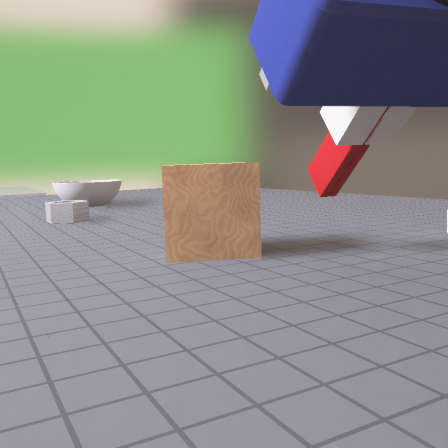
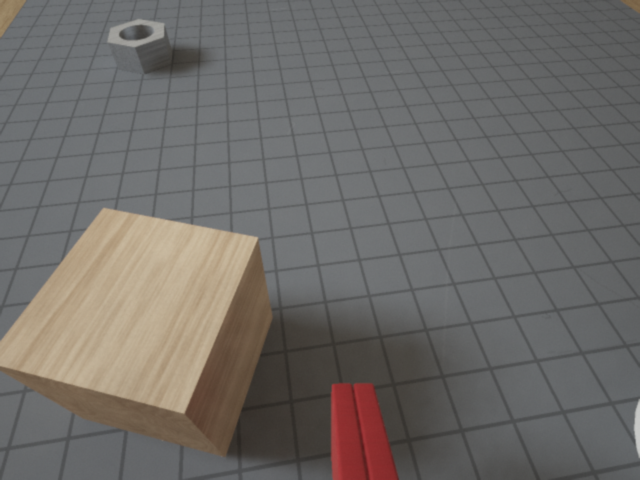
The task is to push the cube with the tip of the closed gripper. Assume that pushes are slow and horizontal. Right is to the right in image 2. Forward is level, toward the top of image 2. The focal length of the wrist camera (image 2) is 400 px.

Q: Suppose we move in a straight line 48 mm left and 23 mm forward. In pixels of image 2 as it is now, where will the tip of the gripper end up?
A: [193, 337]

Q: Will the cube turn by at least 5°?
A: No.

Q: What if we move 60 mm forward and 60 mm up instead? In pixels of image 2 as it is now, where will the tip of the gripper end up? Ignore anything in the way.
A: [357, 96]
